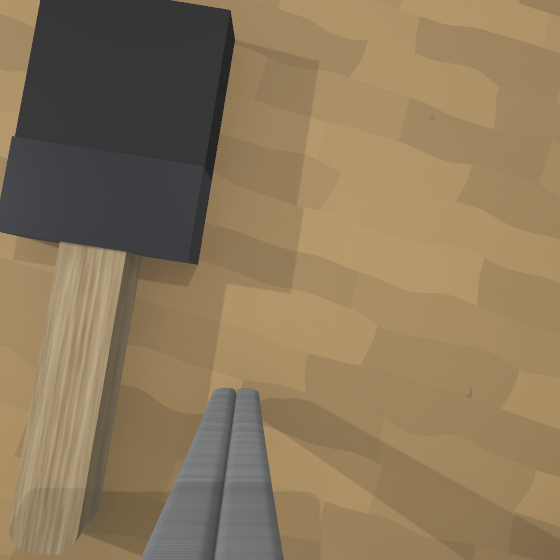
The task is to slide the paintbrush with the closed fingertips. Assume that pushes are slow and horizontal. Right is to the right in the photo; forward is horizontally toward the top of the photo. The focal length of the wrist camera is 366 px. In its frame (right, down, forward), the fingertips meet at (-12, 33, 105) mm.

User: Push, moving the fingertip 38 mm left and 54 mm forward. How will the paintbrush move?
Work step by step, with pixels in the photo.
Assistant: The push goes from (236, 395) to (106, 208).
In the photo, it goes mostly up.
The center of mass is at (108, 217).
The push's line passes through the center of mass.
Pushing up, through the center of mass, slides it with almost no turn.
Answer: It slides along with almost no turn.

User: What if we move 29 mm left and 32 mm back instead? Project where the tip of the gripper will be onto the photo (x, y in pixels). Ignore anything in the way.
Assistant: (133, 512)

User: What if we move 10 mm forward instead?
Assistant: (236, 359)

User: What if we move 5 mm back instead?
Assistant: (236, 412)
